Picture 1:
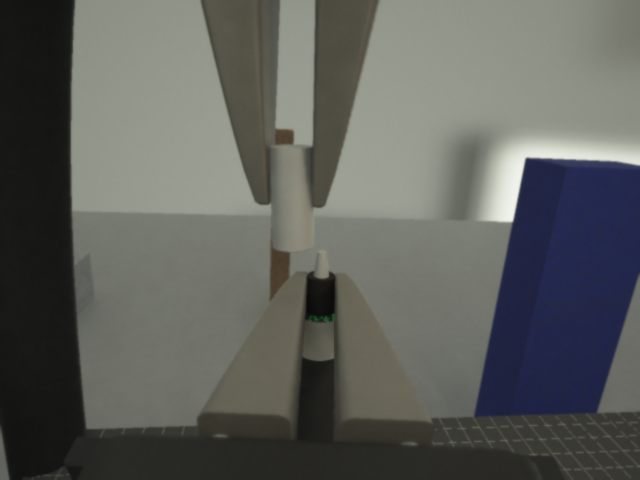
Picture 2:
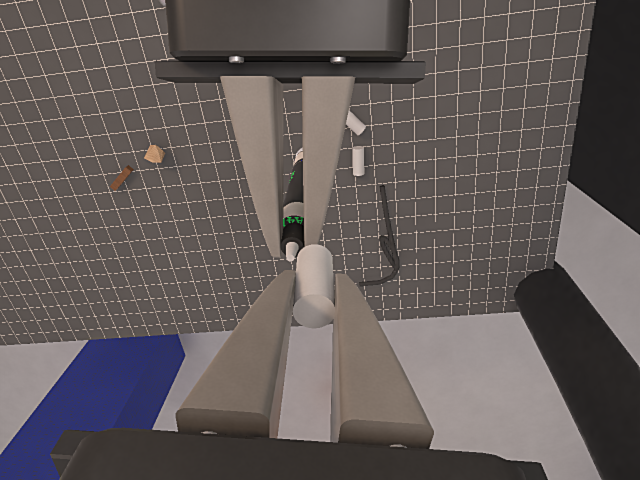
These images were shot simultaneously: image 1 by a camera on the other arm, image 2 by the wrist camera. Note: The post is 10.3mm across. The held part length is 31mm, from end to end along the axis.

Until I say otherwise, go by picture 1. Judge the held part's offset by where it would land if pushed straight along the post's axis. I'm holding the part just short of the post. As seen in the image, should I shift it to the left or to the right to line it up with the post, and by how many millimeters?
To the right, 9.4 mm

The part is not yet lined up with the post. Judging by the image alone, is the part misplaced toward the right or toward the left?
Toward the left

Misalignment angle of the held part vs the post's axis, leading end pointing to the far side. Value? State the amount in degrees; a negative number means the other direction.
0

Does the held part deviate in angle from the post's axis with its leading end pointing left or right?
right
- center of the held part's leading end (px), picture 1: (293, 245)
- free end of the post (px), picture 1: (322, 251)
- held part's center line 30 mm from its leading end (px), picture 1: (291, 151)
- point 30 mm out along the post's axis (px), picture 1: (325, 158)
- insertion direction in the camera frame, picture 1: [-0.03, 0.95, 0.31]
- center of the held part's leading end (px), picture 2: (314, 259)
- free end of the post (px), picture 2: (290, 258)
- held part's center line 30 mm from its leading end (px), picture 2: (314, 308)
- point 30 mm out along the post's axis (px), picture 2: (281, 305)
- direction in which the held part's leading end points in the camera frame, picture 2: [0.00, -0.48, 0.88]
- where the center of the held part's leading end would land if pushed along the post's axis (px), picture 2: (314, 257)
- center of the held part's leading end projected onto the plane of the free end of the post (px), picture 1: (293, 251)

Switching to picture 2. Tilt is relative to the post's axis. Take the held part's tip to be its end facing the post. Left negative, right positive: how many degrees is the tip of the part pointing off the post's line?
-2°

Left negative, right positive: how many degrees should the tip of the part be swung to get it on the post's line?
2°
